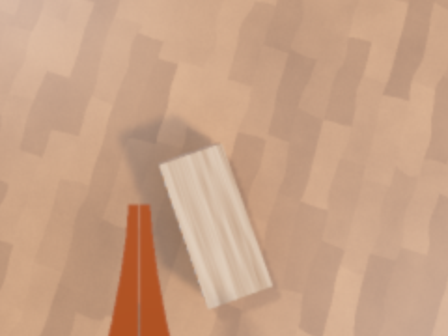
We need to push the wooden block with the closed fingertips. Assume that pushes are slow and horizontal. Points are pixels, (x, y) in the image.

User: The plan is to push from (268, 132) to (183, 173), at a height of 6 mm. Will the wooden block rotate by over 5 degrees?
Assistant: Yes.
